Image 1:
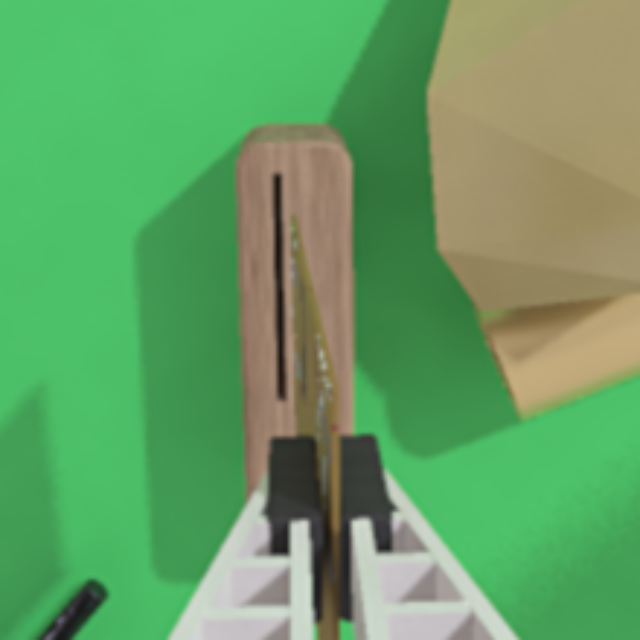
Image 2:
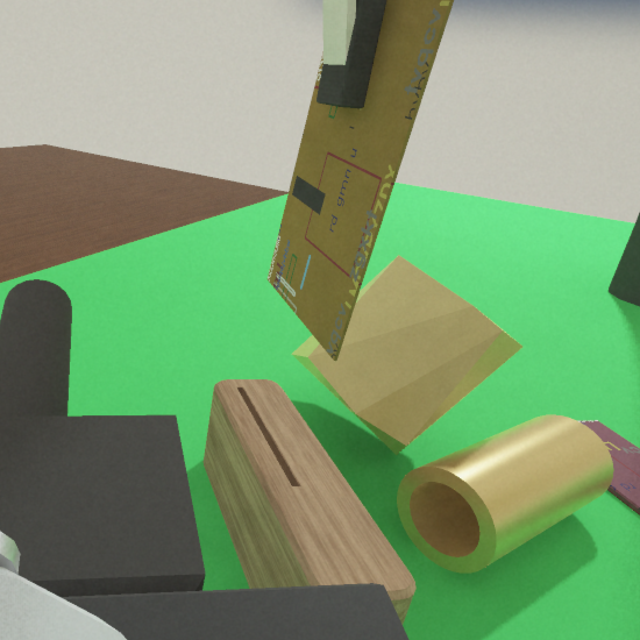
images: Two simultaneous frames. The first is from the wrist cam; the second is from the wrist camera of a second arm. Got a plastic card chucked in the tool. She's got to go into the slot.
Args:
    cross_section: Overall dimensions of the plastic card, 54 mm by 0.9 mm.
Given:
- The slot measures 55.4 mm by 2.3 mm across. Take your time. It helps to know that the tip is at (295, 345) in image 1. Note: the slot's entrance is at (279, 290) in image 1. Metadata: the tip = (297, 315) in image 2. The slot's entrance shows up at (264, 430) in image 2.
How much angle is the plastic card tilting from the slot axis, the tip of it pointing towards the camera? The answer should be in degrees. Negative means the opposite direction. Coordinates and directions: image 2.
-1
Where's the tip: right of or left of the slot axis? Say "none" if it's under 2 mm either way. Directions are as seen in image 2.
right
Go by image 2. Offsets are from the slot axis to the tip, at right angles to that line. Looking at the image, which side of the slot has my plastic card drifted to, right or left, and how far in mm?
Right, 3.1 mm
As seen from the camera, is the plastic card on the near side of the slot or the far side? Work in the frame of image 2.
far
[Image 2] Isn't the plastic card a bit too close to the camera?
No
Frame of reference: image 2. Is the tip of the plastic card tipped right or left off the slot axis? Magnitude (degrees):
4° left
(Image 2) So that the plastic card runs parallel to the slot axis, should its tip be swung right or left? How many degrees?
4° right
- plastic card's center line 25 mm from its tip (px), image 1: (303, 395)
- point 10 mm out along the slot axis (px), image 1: (279, 302)
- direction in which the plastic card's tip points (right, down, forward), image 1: [-0.08, -0.29, 0.96]
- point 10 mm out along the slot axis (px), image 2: (269, 404)
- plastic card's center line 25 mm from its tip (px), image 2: (319, 236)
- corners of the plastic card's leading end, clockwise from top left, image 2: (268, 281), (270, 281), (334, 358), (331, 358)
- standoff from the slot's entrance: 41.5 mm
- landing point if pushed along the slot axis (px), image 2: (274, 429)
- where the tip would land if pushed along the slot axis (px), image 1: (294, 290)
